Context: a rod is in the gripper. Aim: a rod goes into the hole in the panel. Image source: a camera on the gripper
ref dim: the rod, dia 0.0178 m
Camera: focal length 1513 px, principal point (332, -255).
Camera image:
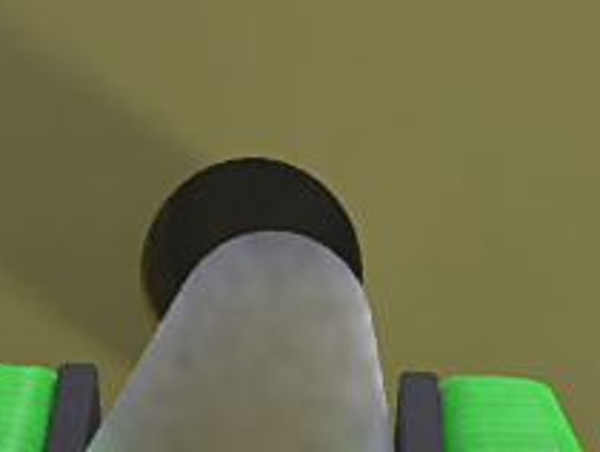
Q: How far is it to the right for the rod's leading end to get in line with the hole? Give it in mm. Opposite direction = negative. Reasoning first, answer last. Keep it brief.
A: Tip at (271, 337), hole at (251, 272)
Gap along the axis ≈ 0.3 mm
Pushed straight in, it lands at (271, 336)
Its miss has a component of 20.7 px to the right
Scale that way ≈ 11.41 px/mm
Offset = 20.7 / 11.41 = 1.8 mm
Final answer: -1.8

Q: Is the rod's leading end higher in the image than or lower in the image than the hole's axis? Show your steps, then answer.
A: Tip at (271, 337), hole at (251, 272)
Gap along the axis ≈ 0.3 mm
Pushed straight in, it lands at (271, 336)
Its miss has a component of 64.2 px toward the bottom of the picture
Scale that way ≈ 12.01 px/mm
Offset = 64.2 / 12.01 = 5.3 mm
Final answer: Lower

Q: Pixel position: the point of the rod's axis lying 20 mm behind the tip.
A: (262, 388)

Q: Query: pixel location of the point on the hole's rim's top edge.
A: (252, 157)

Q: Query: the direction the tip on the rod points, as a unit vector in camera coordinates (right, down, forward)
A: [-0.01, 0.19, 0.98]

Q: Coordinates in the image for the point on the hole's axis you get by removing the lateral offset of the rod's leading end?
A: (251, 273)
